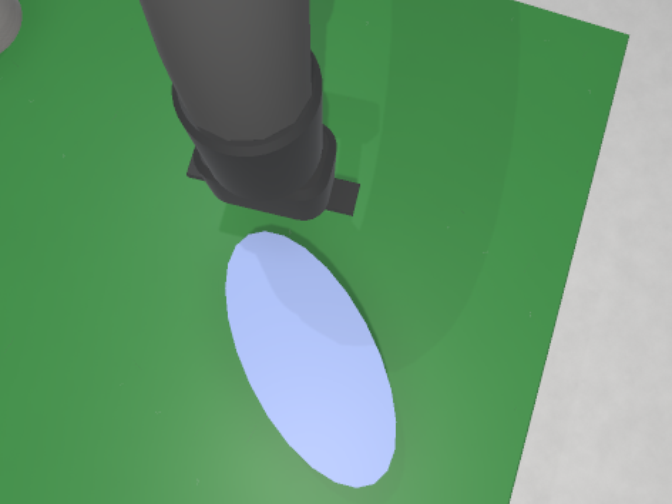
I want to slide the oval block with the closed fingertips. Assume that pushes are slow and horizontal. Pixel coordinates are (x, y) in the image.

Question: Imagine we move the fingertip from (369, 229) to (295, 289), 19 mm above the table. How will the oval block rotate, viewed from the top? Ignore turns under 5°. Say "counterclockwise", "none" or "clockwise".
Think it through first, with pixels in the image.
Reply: In the image, it goes mostly left.
The center of mass is at (309, 353).
The push's line passes above the center of mass.
Pushing left, above the center of mass, turns it counterclockwise.
Answer: counterclockwise
